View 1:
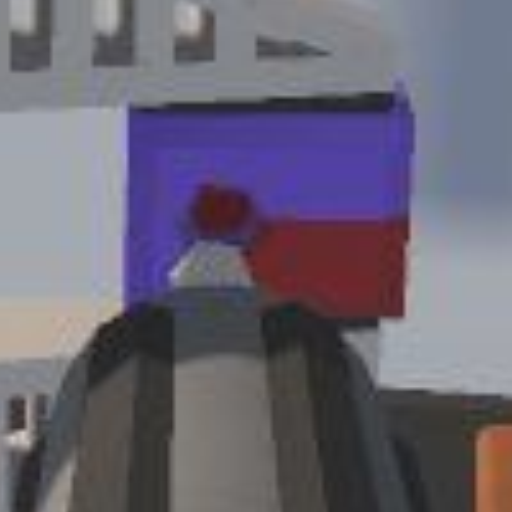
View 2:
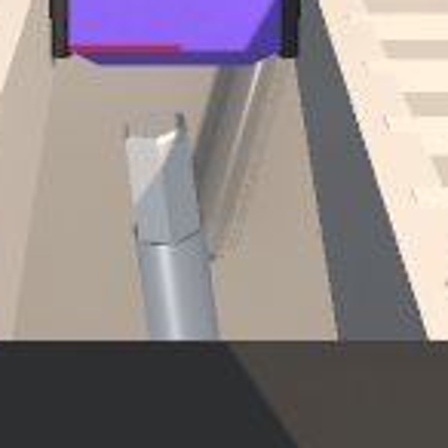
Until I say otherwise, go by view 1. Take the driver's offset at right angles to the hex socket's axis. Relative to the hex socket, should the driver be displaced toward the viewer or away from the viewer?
Toward the viewer
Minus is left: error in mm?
-1.3 mm
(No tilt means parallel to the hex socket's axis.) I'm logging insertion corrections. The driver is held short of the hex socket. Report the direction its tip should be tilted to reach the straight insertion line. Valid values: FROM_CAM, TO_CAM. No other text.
TO_CAM
